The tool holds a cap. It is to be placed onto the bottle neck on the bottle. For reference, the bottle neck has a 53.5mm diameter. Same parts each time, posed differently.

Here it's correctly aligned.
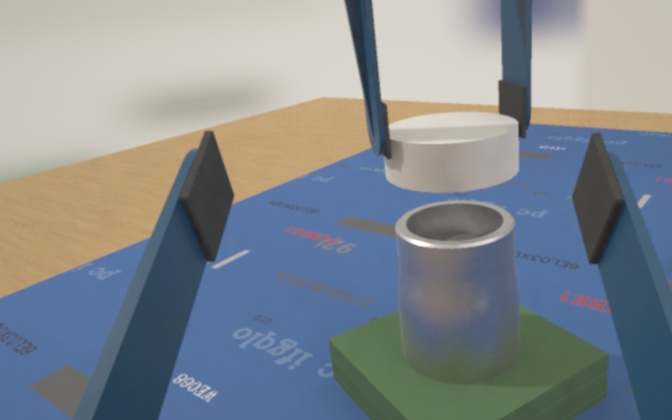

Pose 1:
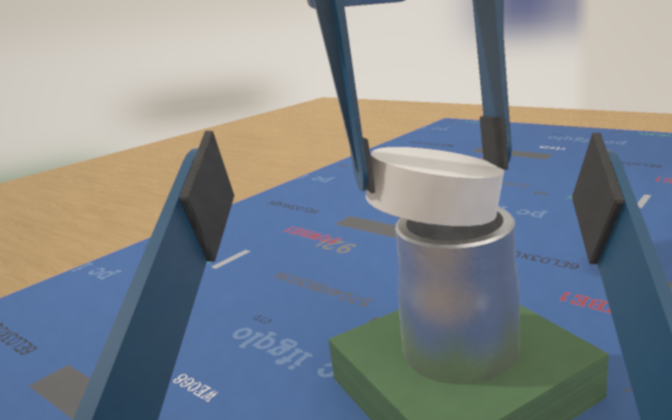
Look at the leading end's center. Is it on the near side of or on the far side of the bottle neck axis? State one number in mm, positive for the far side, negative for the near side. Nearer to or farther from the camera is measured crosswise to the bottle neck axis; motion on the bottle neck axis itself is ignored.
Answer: -3.7
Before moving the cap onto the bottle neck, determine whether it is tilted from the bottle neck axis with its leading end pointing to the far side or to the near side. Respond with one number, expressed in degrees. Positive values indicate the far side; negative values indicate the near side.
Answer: -6
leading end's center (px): (430, 205)
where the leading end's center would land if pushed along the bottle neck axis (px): (432, 225)
